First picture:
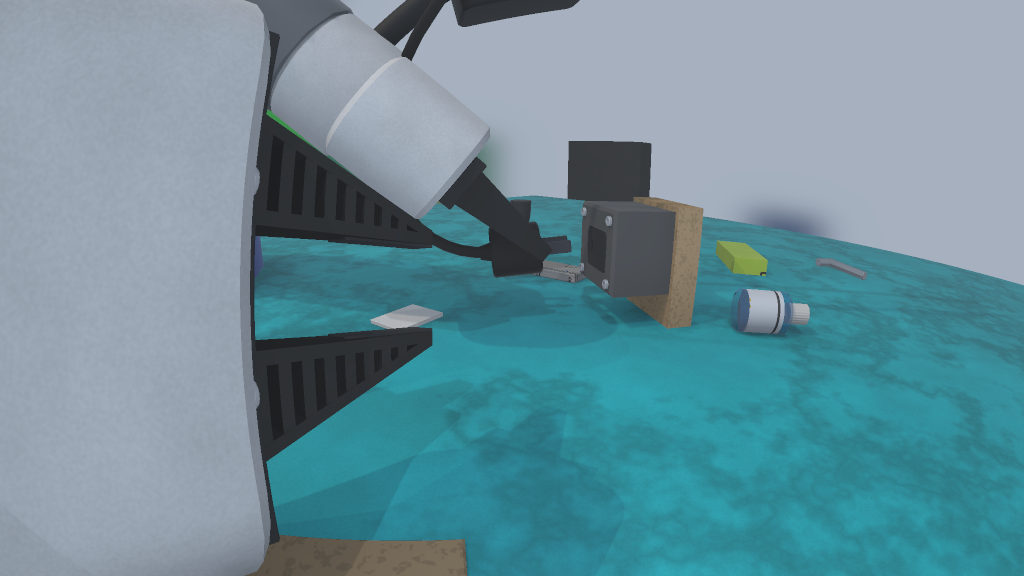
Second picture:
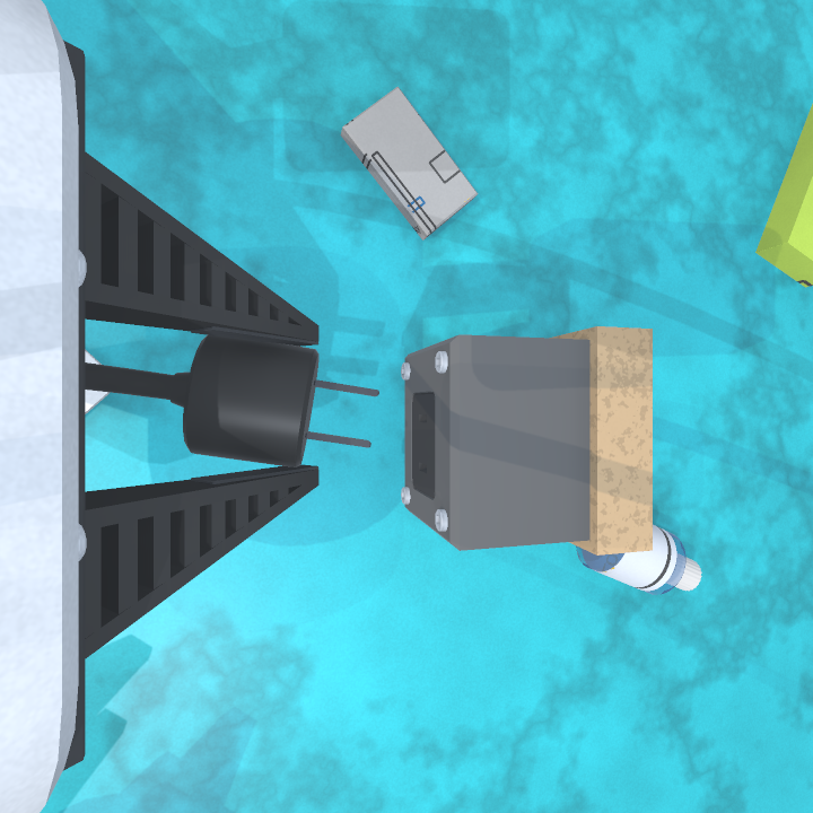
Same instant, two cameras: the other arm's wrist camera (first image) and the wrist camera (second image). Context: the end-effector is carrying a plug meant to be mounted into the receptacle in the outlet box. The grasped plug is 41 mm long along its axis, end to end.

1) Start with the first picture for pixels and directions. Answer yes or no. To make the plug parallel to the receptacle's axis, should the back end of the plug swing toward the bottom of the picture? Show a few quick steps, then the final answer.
Tip at [569, 243]
30 mm back along its center line: [512, 249]
If it were straight, that would be at [513, 245]
The difference has a component of 4.4 px toward the bottom of the picture
At about 1.92 px/mm, that's 4.4 / 1.92 = 2.3 mm
Its back end leans asin(2.3 / 30) = 4° that way, so its tip points toward the top of the picture
=> no
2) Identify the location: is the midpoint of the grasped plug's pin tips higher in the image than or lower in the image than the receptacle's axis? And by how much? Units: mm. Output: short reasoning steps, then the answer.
Tip at [569, 243], receptacle at [596, 248]
Gap along the axis ≈ 13.1 mm
Pushed straight in, it lands at [592, 243]
Its miss has a component of 5.8 px toward the top of the picture
Scale that way ≈ 1.88 px/mm
Offset = 5.8 / 1.88 = 3.1 mm
=> higher, 3.1 mm
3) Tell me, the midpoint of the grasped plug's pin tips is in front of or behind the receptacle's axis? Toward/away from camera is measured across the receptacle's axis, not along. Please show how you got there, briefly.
The first picture: tip at [569, 243], receptacle at [596, 248]
The second picture: tip at [374, 418], receptacle at [422, 443]
Let g be the gap along the axis, d the offset away from the first picture's camera, and s the offset downward in the first picture
s ≈ -3.1 mm
In the first picture it looks 14.3 mm out along the axis: 0.93 g + 0.37 d = 14.3
In the second picture it looks -6.2 mm across the axis (down is positive): -0.99 d + 0.13 s = -6.2
Solving: g = 13.0 mm, d = 5.9 mm
=> behind
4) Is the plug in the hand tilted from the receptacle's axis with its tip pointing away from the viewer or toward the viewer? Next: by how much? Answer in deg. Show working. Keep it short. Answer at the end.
If it were straight, the plug would be seen about 72° from end-on
It's seen about 82° from end-on
Its back end leans 82 - 72 = 10° away from the viewer, so its tip points toward the viewer
=> toward, 10°
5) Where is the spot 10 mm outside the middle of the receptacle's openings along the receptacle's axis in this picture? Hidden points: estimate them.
[578, 249]
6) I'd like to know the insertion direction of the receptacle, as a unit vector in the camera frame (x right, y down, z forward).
[0.98, -0.05, 0.18]
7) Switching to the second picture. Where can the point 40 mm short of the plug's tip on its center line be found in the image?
[207, 392]
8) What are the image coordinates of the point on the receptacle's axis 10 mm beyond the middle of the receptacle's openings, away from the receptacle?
[384, 443]
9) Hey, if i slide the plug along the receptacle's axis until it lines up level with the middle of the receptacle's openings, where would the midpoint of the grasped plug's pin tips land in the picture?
[424, 418]
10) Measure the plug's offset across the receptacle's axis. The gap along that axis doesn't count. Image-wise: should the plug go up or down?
Down
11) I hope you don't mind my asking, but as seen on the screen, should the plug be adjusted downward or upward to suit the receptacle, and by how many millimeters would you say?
Downward, 6.3 mm
